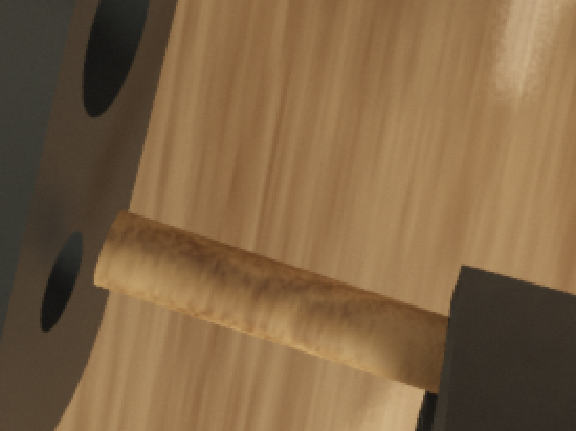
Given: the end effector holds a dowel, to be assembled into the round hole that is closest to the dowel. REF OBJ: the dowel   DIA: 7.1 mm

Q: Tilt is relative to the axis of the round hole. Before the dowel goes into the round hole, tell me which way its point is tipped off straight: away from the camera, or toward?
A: Toward
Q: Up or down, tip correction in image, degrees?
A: Down 3°
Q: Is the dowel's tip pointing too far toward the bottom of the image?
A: No
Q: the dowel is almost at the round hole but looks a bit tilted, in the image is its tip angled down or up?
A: its tip is angled up.
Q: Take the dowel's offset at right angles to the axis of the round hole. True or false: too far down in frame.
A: False
